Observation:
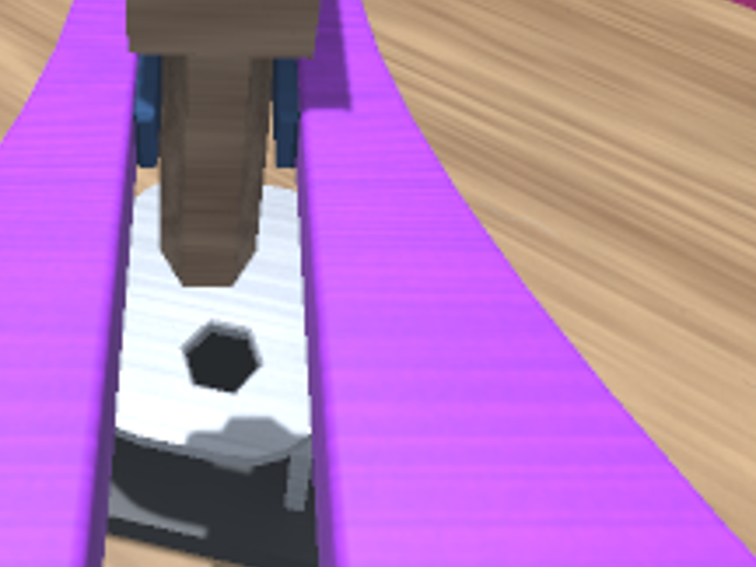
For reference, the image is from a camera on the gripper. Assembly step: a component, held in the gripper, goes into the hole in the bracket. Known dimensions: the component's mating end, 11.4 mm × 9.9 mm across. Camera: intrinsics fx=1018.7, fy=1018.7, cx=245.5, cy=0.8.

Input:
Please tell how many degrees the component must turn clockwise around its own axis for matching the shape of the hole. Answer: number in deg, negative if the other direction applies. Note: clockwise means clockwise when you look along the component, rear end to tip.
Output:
13
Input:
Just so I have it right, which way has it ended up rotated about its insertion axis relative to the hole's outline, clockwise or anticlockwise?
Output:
Anticlockwise
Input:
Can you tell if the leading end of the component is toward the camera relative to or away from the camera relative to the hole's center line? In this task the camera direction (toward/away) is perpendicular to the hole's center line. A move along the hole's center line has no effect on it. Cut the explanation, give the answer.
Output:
toward
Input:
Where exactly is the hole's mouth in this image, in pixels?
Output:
(222, 355)
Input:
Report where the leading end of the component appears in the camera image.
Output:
(208, 250)
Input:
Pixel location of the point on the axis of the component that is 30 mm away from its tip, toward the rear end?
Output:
(217, 71)
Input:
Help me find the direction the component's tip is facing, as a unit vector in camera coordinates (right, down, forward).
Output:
[-0.05, 0.75, 0.66]
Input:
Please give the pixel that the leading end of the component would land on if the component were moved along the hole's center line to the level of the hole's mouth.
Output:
(207, 412)
